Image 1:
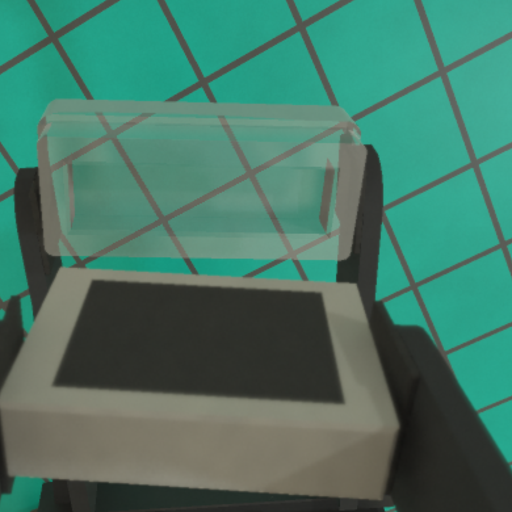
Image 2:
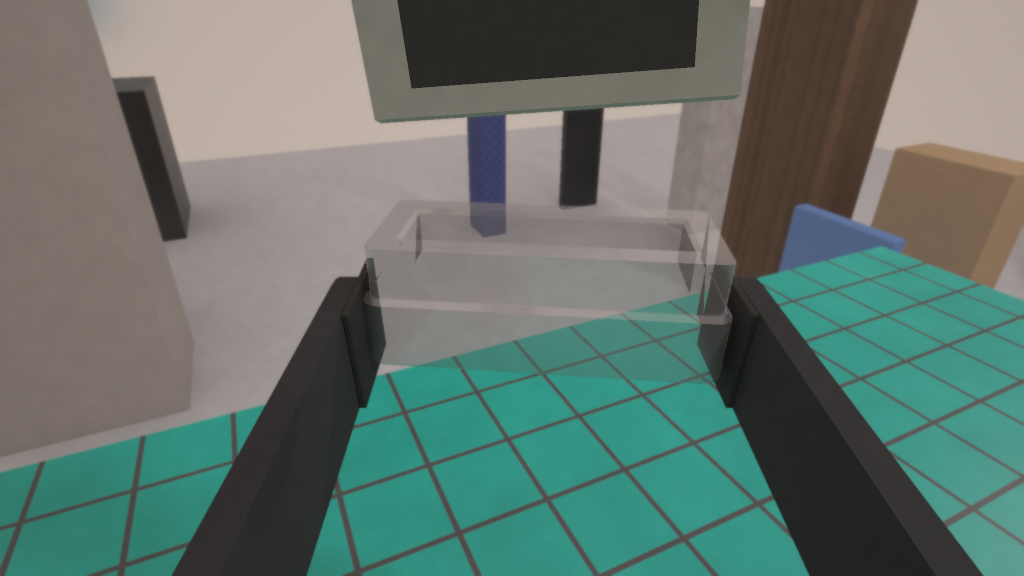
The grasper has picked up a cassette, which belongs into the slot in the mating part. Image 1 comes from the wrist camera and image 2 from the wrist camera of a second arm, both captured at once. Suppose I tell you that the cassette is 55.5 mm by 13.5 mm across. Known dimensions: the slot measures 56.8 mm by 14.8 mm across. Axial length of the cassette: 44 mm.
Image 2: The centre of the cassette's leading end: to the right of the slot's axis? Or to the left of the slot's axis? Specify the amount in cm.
0.0 cm
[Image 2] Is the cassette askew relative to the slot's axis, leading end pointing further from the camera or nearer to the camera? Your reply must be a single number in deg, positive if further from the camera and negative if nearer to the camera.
0
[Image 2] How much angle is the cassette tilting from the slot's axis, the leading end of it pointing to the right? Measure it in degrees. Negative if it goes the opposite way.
5
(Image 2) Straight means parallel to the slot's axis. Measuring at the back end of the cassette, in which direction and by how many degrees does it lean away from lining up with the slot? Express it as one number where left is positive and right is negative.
+5°
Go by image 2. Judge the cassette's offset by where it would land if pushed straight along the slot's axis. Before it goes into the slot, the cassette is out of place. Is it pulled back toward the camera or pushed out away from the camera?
Pulled back
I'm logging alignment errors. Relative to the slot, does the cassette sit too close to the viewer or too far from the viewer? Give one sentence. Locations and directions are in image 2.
It sits too close to the viewer.
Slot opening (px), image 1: [201, 201]
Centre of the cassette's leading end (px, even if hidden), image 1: [205, 305]
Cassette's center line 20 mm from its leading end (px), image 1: [201, 361]
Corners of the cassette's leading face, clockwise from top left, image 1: [64, 269], [351, 285], [342, 340], [68, 324]
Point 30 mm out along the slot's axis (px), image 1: [208, 262]
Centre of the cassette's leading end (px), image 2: [551, 104]
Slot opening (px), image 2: [547, 228]
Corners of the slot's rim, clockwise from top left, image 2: [419, 209], [683, 220], [697, 249], [401, 237]
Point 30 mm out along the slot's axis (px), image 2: [553, 71]
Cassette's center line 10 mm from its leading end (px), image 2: [548, 37]
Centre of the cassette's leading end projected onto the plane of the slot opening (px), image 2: [546, 251]
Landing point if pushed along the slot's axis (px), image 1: [199, 247]
